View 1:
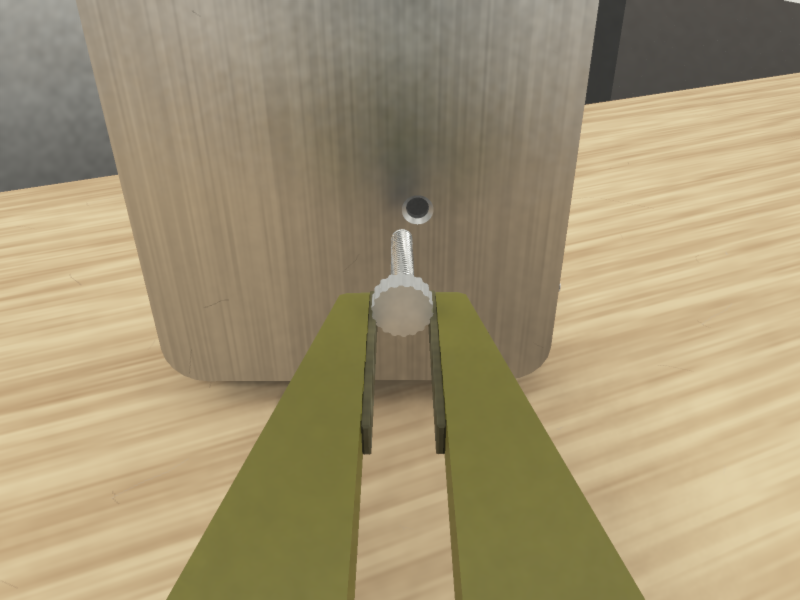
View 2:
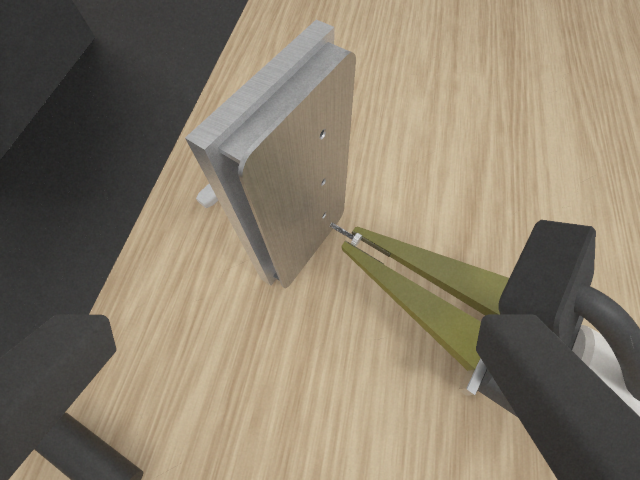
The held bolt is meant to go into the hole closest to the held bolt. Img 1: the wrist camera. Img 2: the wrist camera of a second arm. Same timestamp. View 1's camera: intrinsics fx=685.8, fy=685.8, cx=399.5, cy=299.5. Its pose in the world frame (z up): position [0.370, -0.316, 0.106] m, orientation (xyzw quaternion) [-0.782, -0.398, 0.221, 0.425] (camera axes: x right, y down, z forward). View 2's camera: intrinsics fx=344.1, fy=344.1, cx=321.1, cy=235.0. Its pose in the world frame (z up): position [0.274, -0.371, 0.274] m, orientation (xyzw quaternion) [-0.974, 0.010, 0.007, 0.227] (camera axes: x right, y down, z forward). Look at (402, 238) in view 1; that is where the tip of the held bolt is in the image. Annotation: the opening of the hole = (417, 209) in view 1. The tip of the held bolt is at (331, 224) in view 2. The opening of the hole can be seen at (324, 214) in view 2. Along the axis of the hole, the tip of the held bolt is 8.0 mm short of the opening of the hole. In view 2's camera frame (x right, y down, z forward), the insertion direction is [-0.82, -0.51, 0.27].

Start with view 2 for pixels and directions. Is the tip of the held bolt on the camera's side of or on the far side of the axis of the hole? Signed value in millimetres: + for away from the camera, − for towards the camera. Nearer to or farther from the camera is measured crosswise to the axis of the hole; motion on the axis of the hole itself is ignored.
1
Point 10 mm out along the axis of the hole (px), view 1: (418, 233)
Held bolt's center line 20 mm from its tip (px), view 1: (402, 296)
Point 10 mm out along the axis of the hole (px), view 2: (335, 221)
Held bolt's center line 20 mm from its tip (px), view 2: (353, 238)
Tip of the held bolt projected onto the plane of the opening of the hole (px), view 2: (322, 219)
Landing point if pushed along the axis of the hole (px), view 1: (401, 219)
